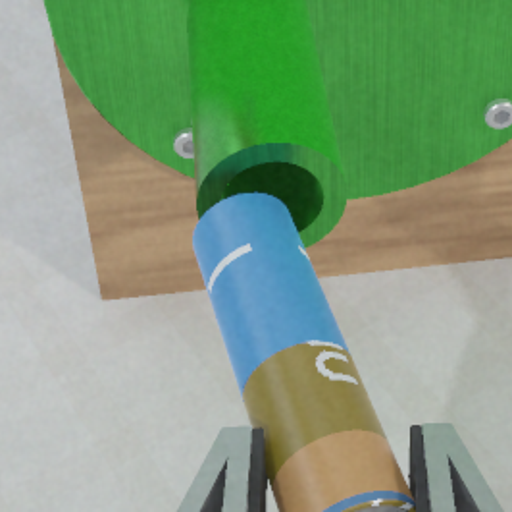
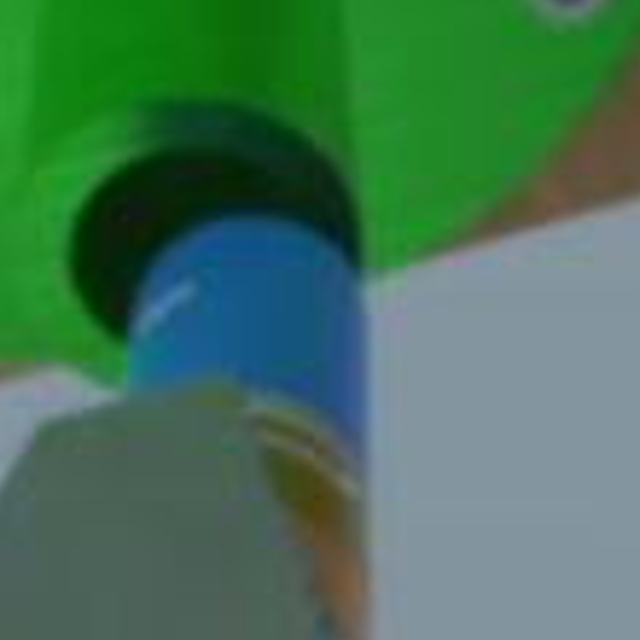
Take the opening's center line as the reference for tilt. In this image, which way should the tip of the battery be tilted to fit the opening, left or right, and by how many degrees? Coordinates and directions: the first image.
Right, 11 degrees
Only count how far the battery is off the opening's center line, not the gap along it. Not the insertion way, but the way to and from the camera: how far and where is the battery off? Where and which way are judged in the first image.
2.4 mm too far from the camera
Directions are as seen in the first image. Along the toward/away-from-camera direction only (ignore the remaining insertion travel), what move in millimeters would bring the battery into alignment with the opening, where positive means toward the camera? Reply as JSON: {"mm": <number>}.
{"mm": 2.4}
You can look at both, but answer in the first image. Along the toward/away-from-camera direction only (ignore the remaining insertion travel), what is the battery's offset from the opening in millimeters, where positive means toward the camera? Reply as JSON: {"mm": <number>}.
{"mm": -2.4}
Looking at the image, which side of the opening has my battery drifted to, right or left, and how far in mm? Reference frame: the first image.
Left, 4.8 mm
